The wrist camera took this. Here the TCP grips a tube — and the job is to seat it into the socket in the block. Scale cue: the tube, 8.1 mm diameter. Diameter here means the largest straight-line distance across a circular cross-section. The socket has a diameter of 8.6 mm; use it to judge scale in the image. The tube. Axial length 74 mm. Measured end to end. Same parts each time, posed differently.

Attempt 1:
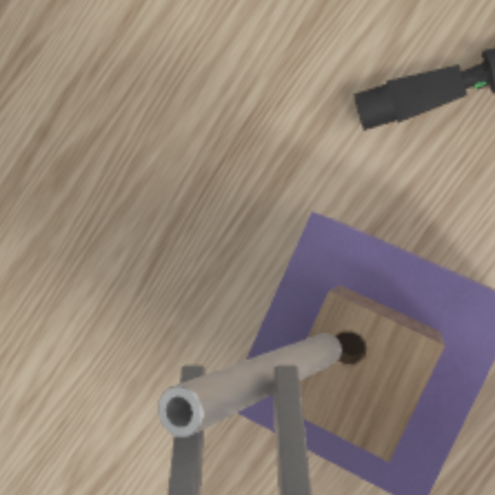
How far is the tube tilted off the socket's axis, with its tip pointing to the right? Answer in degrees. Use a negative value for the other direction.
11

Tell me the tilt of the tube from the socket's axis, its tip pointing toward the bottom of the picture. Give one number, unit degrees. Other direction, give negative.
0

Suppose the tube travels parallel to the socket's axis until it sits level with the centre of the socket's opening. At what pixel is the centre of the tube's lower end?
(327, 346)

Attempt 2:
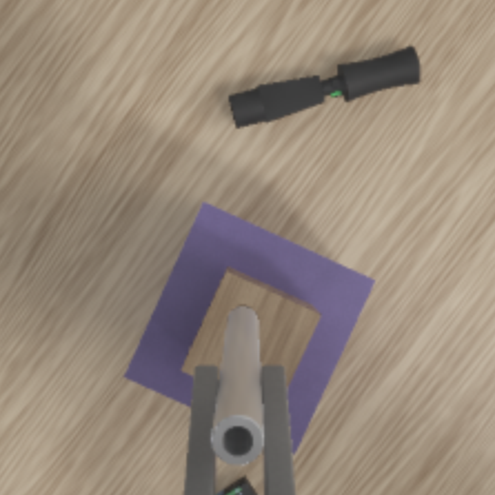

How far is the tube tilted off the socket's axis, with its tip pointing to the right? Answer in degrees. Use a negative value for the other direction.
1

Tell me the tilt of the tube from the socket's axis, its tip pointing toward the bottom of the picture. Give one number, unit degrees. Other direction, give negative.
-6

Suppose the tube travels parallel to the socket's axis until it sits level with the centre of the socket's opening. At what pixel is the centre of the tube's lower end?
(241, 308)

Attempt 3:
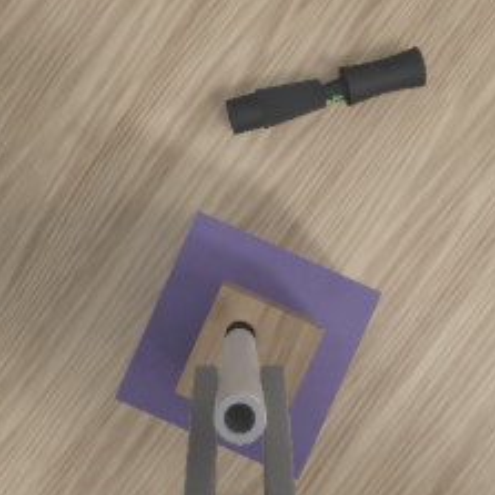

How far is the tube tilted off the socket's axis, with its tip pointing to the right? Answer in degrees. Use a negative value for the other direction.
0

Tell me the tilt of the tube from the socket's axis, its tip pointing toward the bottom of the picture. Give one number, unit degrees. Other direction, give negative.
0

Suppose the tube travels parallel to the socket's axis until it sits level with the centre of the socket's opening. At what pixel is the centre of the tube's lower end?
(239, 336)

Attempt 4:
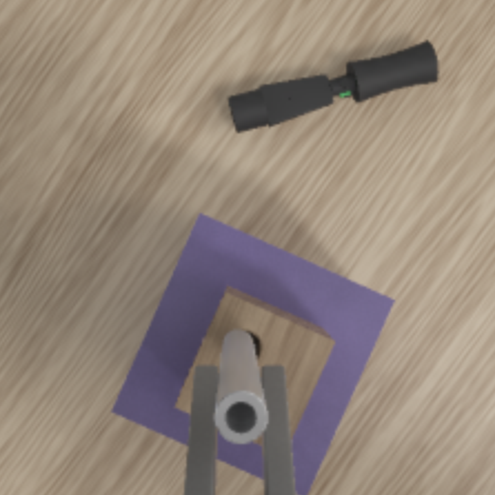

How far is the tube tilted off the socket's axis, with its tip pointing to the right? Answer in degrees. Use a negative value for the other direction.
-1

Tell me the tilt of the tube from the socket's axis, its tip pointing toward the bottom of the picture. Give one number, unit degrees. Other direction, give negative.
0

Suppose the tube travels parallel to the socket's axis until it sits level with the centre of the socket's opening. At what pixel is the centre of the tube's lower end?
(237, 343)

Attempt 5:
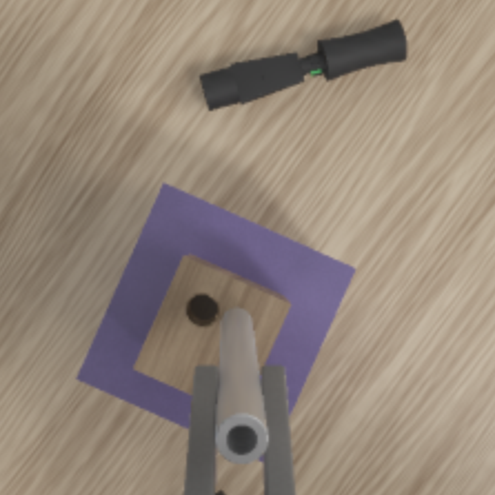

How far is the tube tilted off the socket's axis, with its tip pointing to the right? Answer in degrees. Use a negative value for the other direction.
-1

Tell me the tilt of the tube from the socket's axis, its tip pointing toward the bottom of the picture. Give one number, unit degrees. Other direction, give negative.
-7

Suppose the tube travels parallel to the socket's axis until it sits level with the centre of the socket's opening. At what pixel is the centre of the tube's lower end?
(236, 320)
